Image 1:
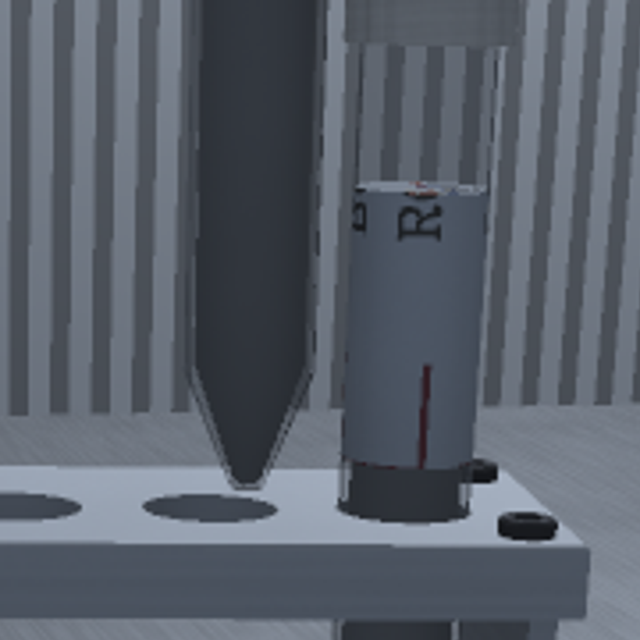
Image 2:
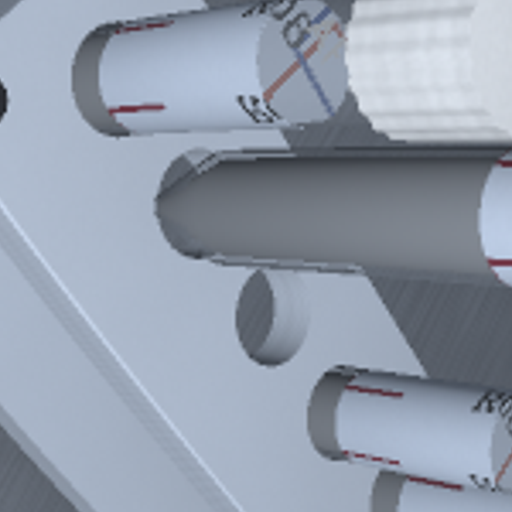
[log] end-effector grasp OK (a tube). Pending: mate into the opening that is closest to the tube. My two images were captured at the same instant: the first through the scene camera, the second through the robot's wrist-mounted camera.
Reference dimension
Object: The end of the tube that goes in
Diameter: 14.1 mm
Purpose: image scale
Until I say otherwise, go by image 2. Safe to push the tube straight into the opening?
No. Shift the tube 7.1 mm away from the camera. Then slide it straight in.
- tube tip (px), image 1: [246, 487]
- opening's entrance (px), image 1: [210, 508]
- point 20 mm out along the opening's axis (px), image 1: [215, 319]
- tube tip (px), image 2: [163, 206]
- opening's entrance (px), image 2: [199, 203]
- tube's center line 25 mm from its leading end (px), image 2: [299, 209]
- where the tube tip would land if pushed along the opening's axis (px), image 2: [158, 206]
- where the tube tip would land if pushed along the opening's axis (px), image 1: [245, 498]
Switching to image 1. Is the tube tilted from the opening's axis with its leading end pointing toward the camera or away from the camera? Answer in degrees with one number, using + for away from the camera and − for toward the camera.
1
